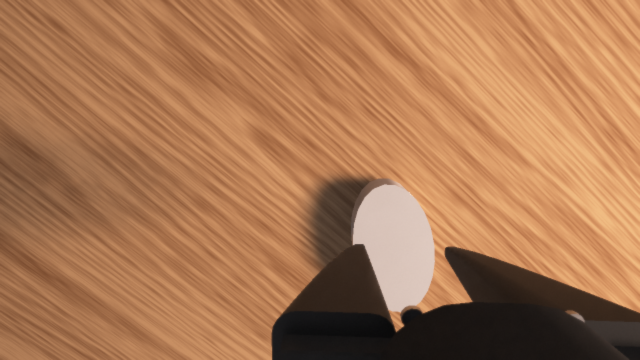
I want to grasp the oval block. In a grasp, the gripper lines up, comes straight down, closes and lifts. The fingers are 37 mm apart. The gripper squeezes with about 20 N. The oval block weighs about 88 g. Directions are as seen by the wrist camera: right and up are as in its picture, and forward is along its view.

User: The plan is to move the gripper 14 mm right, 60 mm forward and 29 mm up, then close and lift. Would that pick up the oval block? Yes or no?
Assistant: No
